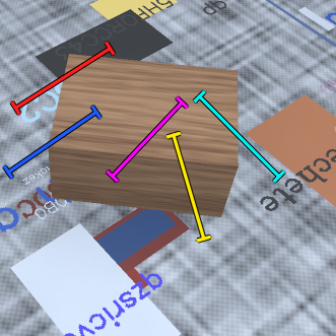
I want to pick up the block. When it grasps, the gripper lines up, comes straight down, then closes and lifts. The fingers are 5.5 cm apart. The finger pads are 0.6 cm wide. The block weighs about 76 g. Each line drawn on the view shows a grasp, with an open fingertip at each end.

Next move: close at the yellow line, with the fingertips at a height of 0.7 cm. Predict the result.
A finger hits the block on the way in.
